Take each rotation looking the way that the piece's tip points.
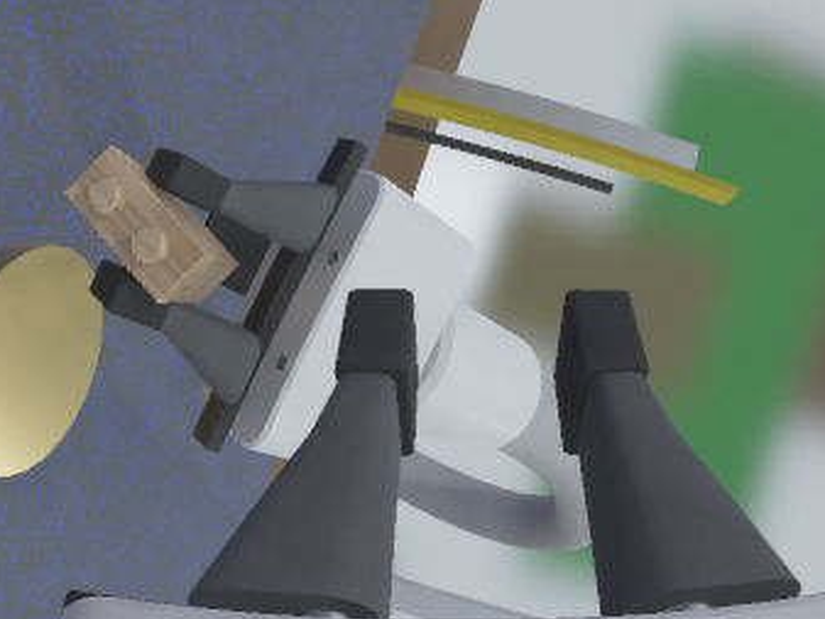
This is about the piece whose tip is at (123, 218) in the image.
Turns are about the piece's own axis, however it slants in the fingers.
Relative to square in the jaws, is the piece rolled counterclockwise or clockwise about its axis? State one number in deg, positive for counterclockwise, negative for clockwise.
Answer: 20
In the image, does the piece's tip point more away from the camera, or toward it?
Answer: Toward
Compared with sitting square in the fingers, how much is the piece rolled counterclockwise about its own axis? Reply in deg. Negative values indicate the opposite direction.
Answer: 20
